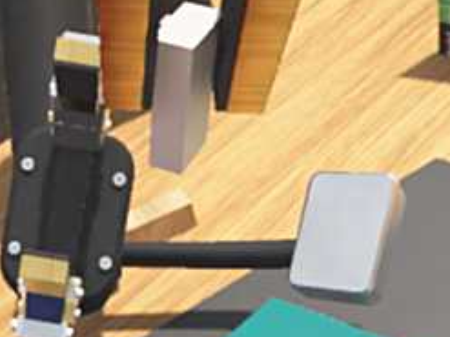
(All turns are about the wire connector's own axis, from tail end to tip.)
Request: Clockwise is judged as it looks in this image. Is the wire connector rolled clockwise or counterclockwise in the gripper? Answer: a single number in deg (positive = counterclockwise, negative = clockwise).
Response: -26
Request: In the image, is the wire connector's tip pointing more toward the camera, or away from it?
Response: Away
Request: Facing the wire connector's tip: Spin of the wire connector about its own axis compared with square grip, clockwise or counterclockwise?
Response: Counterclockwise
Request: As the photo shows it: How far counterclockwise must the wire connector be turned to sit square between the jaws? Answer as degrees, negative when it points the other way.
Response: 26
